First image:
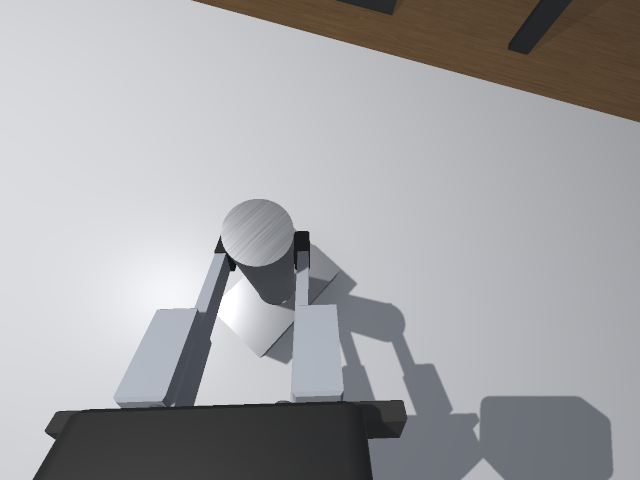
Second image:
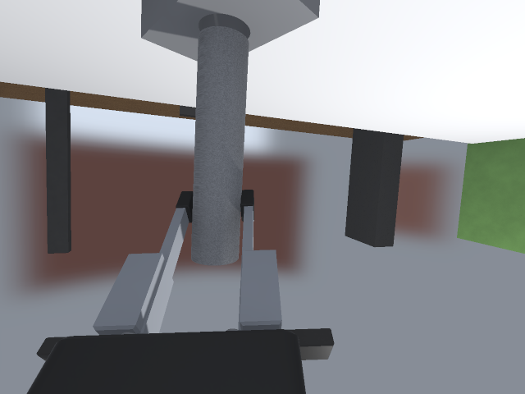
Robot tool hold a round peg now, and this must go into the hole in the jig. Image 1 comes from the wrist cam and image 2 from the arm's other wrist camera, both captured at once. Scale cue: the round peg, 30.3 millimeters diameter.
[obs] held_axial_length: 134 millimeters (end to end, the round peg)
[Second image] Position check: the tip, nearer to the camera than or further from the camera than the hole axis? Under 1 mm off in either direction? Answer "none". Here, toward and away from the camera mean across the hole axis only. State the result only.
none
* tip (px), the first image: (275, 285)
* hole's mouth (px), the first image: (275, 286)
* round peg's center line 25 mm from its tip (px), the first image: (273, 279)
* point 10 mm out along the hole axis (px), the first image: (275, 284)
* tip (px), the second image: (224, 41)
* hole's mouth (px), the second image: (224, 30)
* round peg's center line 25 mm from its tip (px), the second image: (222, 83)
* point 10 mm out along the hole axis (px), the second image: (224, 47)
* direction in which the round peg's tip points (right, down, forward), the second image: [0.05, -1.00, -0.08]
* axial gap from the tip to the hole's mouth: 6.3 mm
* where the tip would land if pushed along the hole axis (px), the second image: (224, 30)
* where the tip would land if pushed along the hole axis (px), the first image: (276, 286)
